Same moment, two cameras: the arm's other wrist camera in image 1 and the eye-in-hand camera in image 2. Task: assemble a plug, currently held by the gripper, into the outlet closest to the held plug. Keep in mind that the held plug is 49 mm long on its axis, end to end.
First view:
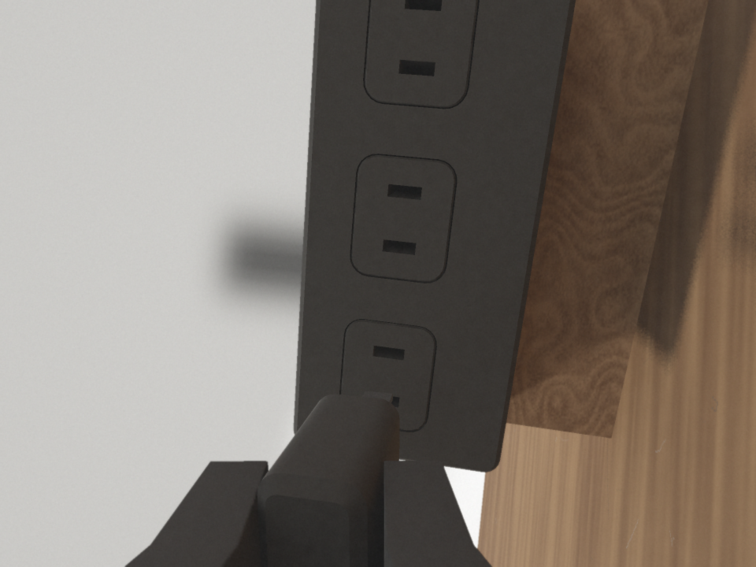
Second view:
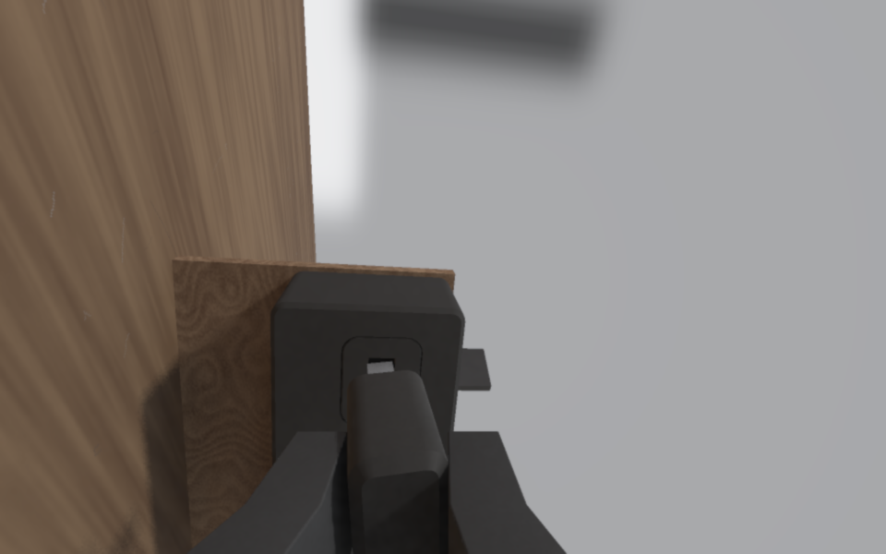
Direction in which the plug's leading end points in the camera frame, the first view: [0.21, -0.22, 0.95]
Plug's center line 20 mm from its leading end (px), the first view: [358, 468]
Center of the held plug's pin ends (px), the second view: [380, 386]
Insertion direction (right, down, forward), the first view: [0.14, -0.24, 0.96]
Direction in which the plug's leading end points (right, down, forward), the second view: [-0.20, -0.29, 0.94]
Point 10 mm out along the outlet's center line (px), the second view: [380, 401]
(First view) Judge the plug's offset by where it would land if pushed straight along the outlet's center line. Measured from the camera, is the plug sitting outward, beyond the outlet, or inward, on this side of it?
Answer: Outward
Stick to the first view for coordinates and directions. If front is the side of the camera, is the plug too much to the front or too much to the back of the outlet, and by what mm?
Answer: Too much to the back, 5.3 mm.
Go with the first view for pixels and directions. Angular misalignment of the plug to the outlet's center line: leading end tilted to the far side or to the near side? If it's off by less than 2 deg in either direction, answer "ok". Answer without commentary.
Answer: ok
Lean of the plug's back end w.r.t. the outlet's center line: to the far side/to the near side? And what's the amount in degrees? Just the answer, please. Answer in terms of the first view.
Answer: 0.0 deg
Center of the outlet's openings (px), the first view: [386, 376]
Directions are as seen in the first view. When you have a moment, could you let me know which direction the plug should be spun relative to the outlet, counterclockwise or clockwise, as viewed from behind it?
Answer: Clockwise
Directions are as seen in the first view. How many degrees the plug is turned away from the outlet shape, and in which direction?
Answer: 5.2° counterclockwise
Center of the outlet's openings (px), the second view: [380, 382]
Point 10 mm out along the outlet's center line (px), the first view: [380, 394]
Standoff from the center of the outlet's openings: 12.1 mm
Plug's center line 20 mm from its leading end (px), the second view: [387, 433]
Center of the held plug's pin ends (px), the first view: [379, 420]
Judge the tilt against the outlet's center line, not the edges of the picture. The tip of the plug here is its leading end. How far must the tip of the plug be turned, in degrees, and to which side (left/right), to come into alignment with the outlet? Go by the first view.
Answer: 4.1 degrees, left
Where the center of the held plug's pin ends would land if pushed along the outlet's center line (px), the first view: [385, 397]
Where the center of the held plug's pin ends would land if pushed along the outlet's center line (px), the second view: [380, 365]
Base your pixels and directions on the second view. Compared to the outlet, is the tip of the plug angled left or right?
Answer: Left.
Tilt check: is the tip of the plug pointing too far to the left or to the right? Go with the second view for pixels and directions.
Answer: left
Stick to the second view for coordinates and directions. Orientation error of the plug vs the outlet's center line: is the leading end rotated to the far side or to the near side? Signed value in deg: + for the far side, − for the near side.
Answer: -1.0
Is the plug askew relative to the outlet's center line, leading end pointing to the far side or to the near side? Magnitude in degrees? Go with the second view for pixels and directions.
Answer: 1.0 deg to the near side
